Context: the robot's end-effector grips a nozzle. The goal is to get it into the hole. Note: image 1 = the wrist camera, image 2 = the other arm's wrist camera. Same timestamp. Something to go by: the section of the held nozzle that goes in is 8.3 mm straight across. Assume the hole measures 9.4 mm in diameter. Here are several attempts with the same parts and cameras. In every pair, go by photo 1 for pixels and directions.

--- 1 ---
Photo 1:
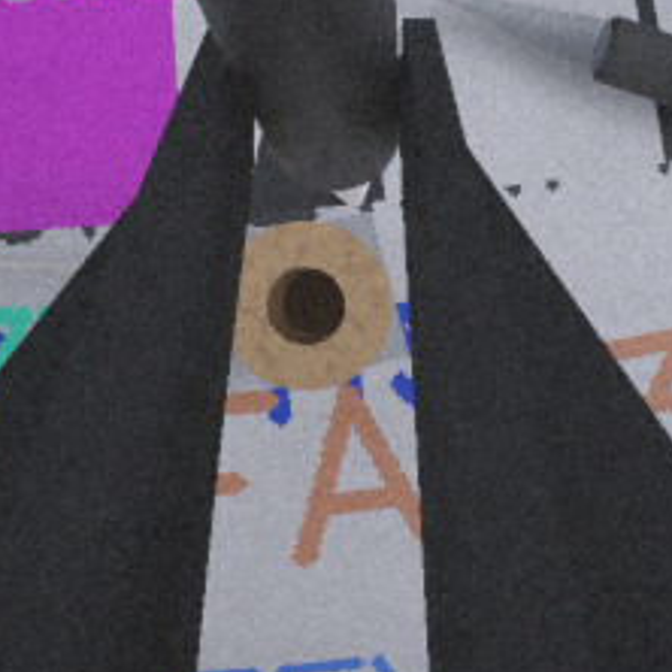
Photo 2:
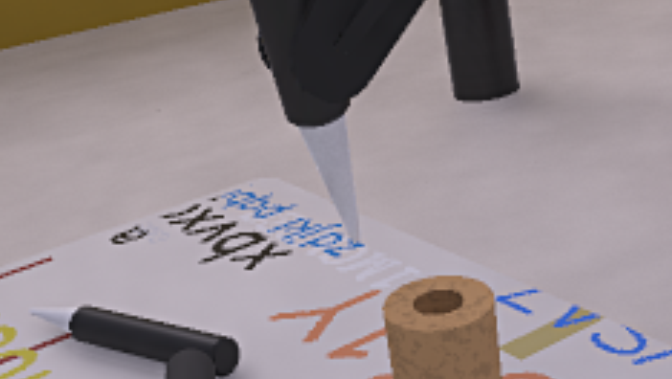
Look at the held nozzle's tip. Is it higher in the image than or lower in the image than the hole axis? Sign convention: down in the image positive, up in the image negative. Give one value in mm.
-11.6
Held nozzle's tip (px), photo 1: (354, 199)
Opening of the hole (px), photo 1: (305, 306)
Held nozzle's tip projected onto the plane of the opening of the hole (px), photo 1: (355, 209)

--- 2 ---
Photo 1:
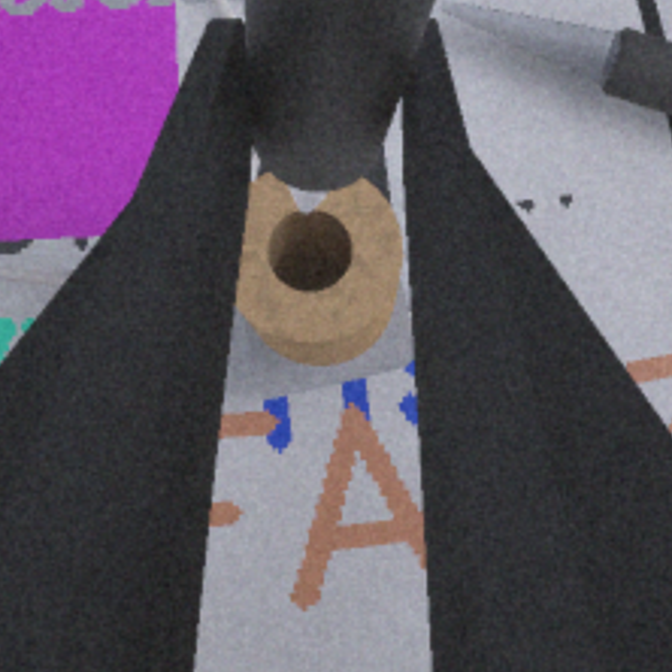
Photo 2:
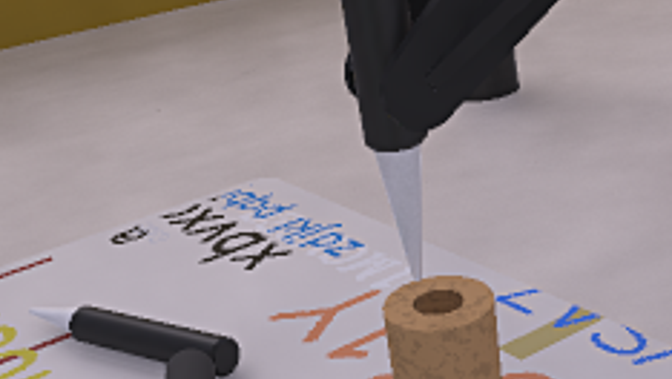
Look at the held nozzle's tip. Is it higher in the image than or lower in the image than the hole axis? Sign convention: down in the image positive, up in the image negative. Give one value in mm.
-3.5
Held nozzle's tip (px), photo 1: (306, 205)
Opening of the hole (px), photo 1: (309, 250)
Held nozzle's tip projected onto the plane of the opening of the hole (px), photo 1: (309, 219)

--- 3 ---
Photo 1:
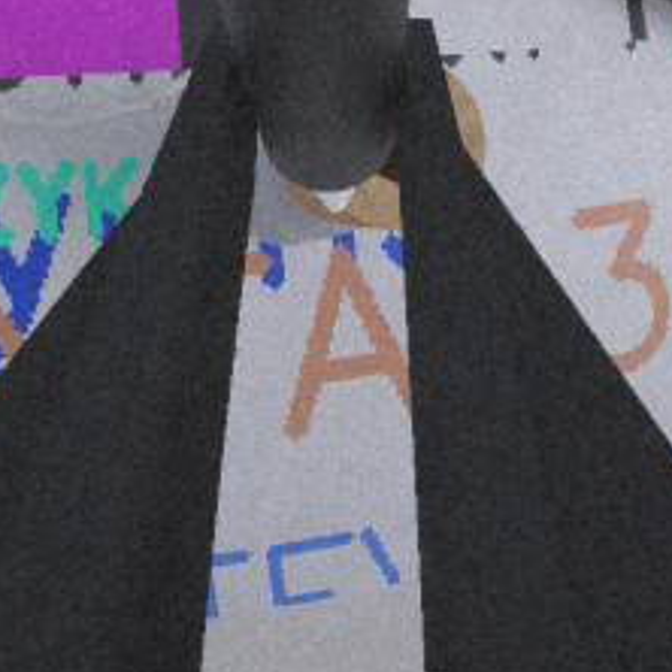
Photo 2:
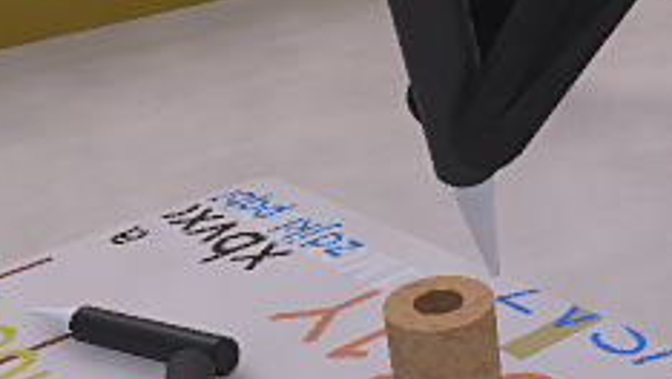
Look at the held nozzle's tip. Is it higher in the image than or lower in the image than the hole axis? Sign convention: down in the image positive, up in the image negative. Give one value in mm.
7.0
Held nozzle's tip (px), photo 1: (336, 204)
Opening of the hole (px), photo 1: (402, 142)
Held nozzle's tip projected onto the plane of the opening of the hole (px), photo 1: (322, 203)

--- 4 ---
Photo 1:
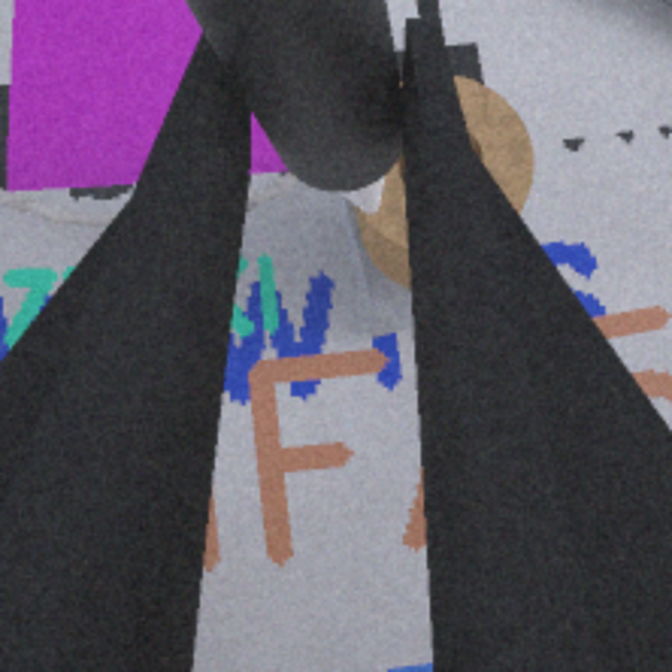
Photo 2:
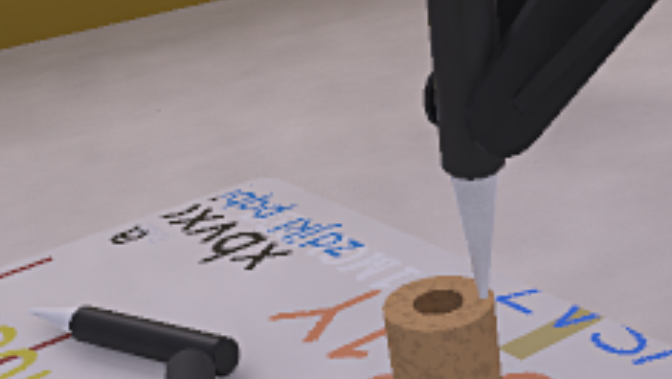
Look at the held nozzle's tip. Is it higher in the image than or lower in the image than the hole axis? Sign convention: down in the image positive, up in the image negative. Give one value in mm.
5.5
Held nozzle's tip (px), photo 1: (371, 206)
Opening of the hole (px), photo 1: (440, 161)
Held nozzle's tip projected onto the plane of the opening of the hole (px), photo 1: (372, 211)
